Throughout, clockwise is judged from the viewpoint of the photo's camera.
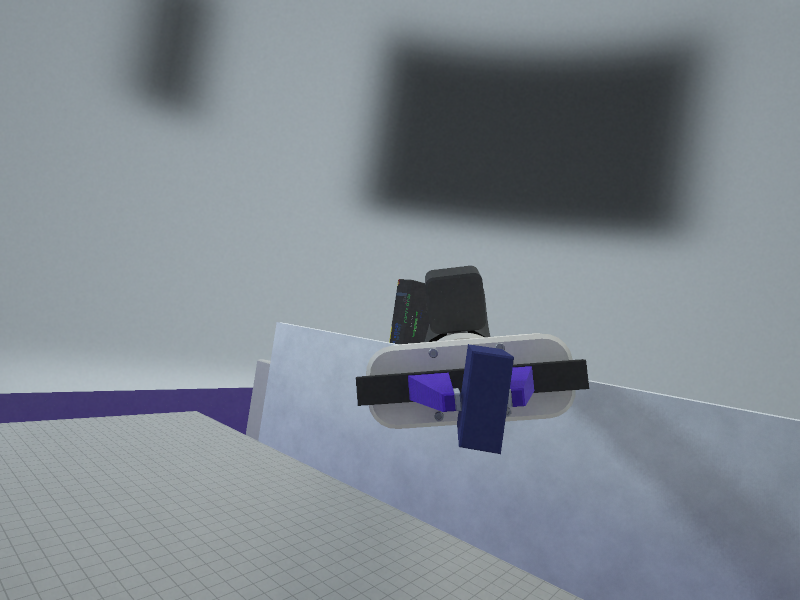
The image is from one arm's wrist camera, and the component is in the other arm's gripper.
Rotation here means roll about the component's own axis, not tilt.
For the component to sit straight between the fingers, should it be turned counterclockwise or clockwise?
counterclockwise
